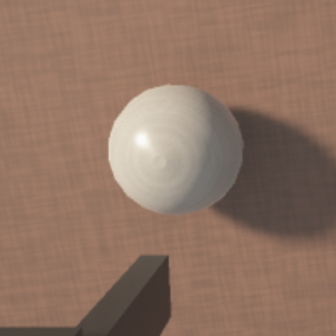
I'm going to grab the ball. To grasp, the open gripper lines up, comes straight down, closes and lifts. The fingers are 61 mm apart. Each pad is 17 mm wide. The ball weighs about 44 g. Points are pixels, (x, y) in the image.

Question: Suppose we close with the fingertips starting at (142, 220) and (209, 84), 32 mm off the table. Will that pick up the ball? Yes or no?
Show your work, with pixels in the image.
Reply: Way in: clear.
The fingers overlap it by 20 mm from their tips.
Width at the pads: 49 mm
Once gripped, the pads press on it about 10° from head-on.
Weight: about 44 g
Center of mass: (177, 149), 1 mm horizontally from the middle of where it's gripped
The pads can hold that.
Answer: Yes
